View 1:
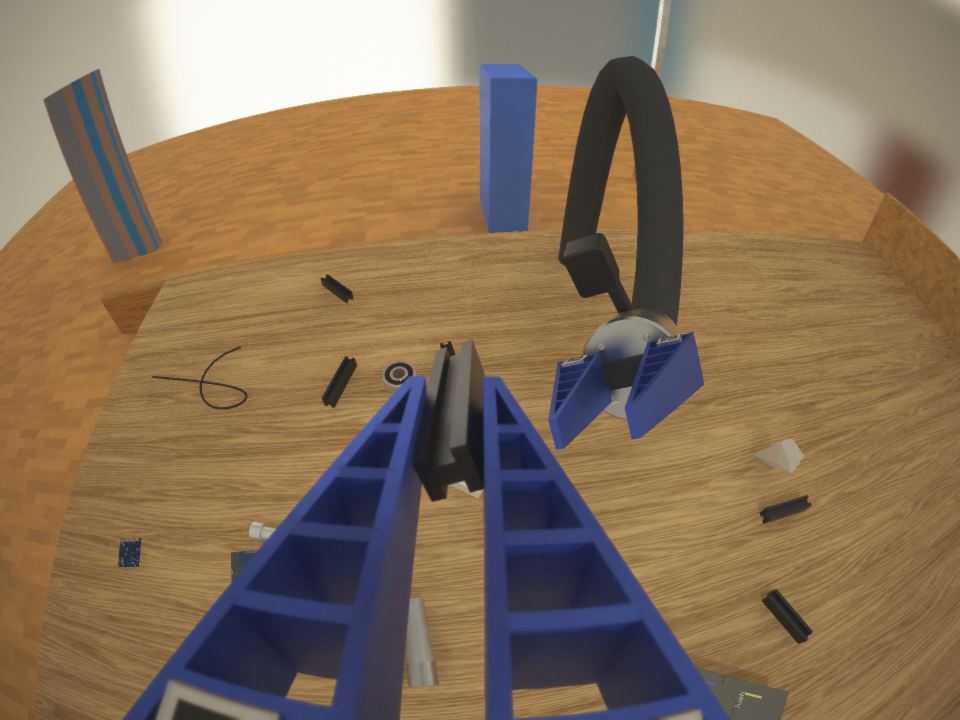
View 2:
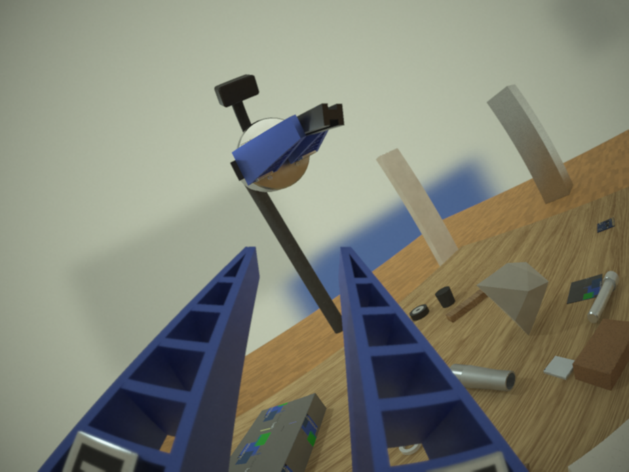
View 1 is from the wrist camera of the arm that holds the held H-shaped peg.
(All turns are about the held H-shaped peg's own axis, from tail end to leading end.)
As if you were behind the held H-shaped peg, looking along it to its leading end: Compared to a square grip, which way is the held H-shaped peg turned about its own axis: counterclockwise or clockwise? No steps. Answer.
Counterclockwise
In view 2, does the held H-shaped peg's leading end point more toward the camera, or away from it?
Toward
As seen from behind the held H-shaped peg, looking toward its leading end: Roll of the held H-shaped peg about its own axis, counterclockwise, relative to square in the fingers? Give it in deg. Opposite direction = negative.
19
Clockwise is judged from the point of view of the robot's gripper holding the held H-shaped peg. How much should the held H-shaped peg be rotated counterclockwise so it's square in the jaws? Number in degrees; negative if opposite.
-19
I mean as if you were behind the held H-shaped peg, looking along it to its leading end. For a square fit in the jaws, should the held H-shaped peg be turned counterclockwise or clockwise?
Clockwise
